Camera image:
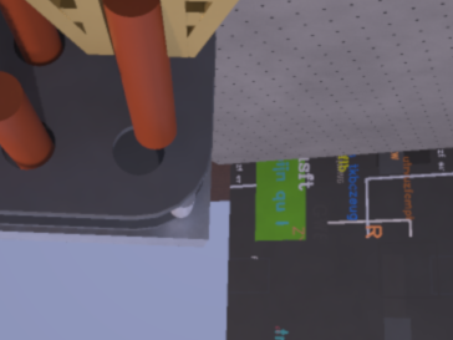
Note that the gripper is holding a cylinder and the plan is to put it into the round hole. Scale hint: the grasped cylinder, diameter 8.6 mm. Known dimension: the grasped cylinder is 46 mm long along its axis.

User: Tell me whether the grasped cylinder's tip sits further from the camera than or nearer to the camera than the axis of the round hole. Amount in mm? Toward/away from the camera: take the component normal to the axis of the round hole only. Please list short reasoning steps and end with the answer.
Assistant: Leading end at (155, 129), round hole at (138, 150)
Gap along the axis ≈ 3.2 mm
Pushed straight in, it lands at (155, 134)
Its miss has a component of 15.5 px further from the camera
Scale that way ≈ 4.66 px/mm
Offset = 15.5 / 4.66 = 3.3 mm
Answer: 3.3 mm further
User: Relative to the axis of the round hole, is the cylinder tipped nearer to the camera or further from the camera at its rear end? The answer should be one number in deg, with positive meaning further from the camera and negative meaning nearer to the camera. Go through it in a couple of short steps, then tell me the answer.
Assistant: If it were straight, the cylinder would be seen about 16° from end-on
It's seen about 25° from end-on
Its rear end leans 25 - 16 = 9° further from the camera, so its leading end points nearer to the camera
Answer: +9
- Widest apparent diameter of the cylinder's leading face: 42 px
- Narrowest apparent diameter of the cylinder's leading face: 38 px
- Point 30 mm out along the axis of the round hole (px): (135, 103)
